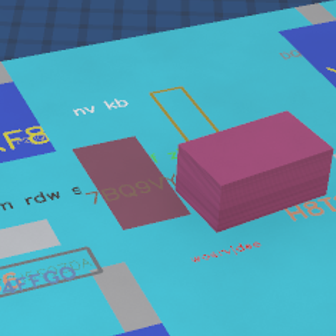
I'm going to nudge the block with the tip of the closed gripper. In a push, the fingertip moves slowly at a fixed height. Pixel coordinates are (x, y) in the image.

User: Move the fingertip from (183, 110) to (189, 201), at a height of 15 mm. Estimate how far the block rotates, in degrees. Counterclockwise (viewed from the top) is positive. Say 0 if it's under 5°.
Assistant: 40
